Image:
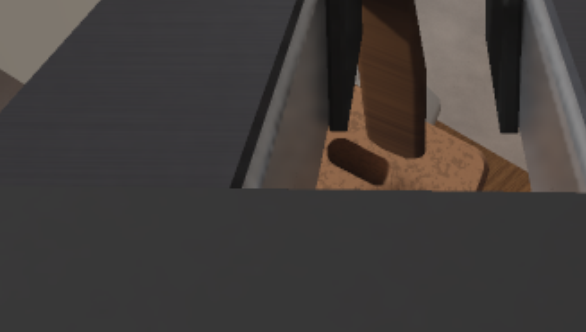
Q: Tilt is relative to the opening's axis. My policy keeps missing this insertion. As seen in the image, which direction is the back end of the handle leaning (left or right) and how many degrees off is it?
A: Left, 13.9 degrees

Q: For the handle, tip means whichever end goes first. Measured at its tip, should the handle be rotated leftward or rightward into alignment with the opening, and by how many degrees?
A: Leftward, 13.9°

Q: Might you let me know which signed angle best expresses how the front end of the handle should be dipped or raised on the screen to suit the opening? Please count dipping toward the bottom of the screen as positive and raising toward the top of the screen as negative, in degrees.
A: -6.2°

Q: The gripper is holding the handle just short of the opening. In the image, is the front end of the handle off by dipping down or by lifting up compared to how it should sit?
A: down

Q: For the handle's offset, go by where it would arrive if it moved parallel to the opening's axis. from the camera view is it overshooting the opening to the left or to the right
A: to the right

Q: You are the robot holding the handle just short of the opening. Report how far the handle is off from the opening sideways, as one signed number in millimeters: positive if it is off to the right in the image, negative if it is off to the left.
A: +4.9 mm

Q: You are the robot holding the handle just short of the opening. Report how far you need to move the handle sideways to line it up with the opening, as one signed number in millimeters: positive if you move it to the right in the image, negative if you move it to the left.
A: -4.9 mm
